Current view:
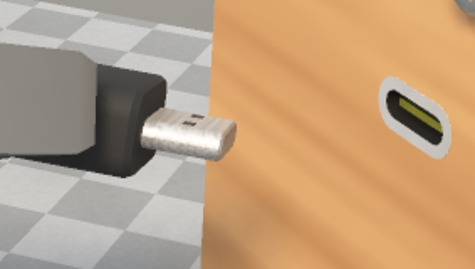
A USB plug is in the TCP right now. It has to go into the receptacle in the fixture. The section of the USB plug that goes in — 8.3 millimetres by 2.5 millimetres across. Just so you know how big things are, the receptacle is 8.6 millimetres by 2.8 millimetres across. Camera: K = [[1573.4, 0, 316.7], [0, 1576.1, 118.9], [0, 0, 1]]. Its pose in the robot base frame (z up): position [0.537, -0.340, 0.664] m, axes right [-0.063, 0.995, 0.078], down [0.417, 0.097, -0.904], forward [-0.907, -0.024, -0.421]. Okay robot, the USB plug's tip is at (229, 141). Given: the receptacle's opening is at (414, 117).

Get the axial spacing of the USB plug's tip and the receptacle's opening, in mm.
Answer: 16.7 mm
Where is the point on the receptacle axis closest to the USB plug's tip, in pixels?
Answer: (253, 151)
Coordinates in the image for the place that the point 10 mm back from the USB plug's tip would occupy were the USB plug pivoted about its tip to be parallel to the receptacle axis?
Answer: (123, 163)
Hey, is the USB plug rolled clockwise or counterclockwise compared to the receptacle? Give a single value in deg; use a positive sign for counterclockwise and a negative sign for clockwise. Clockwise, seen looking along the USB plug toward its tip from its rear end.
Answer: 14
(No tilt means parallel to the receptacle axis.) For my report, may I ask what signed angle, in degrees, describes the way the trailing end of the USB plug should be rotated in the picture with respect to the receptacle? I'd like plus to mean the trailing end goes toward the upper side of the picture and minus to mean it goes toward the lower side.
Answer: -22°
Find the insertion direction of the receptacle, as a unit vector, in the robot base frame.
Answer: [-0.60, 0.80, 0.00]
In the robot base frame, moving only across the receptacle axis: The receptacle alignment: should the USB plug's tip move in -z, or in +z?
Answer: +z
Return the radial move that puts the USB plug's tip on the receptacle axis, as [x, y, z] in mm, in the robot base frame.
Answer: [3.1, 2.3, 0.8]
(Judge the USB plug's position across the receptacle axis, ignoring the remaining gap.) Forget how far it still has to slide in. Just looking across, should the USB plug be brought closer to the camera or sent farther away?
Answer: closer
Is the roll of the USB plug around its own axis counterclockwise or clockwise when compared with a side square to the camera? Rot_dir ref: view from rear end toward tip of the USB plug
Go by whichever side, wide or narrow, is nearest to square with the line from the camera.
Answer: Clockwise
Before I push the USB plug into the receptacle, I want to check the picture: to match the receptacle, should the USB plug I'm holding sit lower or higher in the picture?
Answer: lower
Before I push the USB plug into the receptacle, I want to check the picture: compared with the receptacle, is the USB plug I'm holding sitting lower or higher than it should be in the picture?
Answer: higher
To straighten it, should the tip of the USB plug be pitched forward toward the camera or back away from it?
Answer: The tip should be pitched back away from the camera.
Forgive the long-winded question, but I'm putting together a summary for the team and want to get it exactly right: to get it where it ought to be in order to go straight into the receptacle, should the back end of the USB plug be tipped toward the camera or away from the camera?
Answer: Toward
